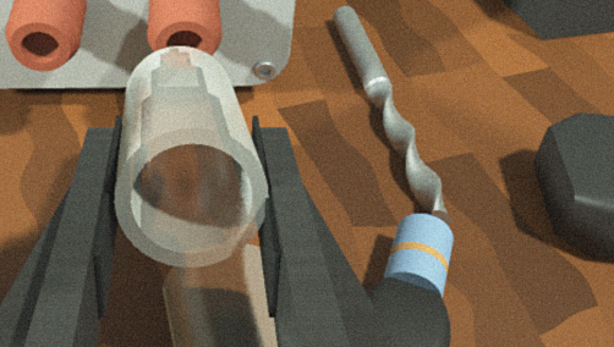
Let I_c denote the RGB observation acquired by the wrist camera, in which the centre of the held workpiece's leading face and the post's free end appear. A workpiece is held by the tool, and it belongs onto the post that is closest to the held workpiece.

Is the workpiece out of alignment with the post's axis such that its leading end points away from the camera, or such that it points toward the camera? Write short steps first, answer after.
If it were straight, the workpiece would be seen about 40° from end-on
It's seen about 19° from end-on
Its back end leans 40 - 19 = 21° toward the camera, so its leading end points away from the camera
So: away
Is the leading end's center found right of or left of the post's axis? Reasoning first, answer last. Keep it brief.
Leading end at (179, 97), post at (185, 46)
Gap along the axis ≈ 13.2 mm
Pushed straight on, it lands at (178, 54)
Its miss has a component of 6.4 px left
Scale that way ≈ 5.14 px/mm
Offset = 6.4 / 5.14 = 1.2 mm
So: left
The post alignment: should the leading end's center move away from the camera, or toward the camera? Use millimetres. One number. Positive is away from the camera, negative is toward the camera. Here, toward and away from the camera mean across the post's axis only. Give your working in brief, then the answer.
Leading end at (179, 97), post at (185, 46)
Gap along the axis ≈ 13.2 mm
Pushed straight on, it lands at (178, 54)
Its miss has a component of 8.5 px away from the camera
Scale that way ≈ 4.17 px/mm
Offset = 8.5 / 4.17 = 2.0 mm
So: -2.0
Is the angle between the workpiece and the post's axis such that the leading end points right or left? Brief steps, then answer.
Leading end at (179, 97)
30 mm back along its center line: (187, 165)
If it were straight, that would be at (180, 227)
The difference has a component of 8.0 px right
At about 6.94 px/mm, that's 8.0 / 6.94 = 1.2 mm
Its back end leans asin(1.2 / 30) = 2° that way, so its leading end points left
So: left
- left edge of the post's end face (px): (155, 46)
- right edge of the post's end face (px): (214, 45)
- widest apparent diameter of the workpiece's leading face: 107 px
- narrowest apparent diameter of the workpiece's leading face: 101 px
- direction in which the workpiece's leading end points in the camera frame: [-0.05, -0.30, 0.95]
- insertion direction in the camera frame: [-0.02, -0.63, 0.78]
